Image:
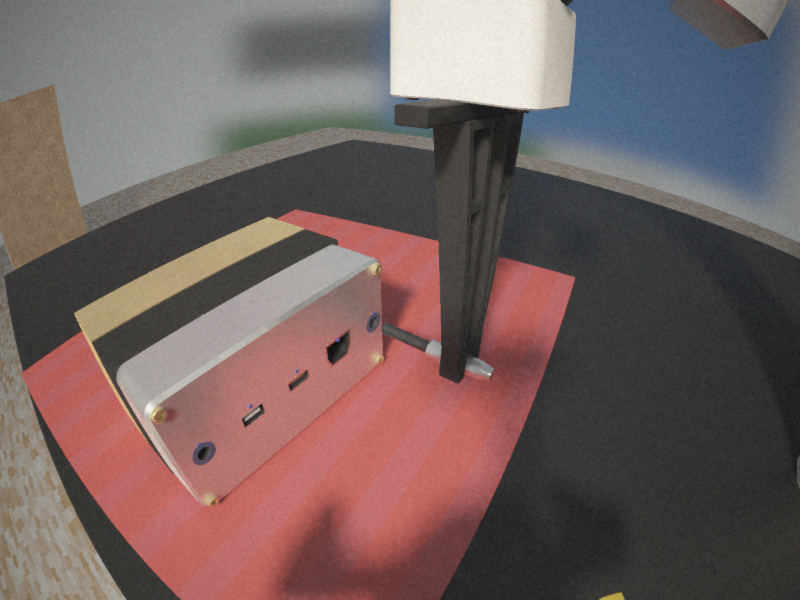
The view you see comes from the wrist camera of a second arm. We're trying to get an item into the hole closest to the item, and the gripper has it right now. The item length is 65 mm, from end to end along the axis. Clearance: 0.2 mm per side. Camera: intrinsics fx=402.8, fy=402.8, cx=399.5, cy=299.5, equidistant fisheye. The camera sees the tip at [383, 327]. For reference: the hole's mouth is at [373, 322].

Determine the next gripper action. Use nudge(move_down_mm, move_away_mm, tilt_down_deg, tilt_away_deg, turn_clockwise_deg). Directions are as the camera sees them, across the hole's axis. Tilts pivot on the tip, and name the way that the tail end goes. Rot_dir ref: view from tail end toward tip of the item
nudge(-0.1, 0.0, 0, 0, 0)
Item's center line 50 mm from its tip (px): [464, 363]
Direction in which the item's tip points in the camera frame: [-0.81, -0.32, 0.48]
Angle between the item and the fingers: 90 degrees
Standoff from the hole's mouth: 7 mm
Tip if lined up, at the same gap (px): [383, 327]
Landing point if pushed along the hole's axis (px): [373, 322]
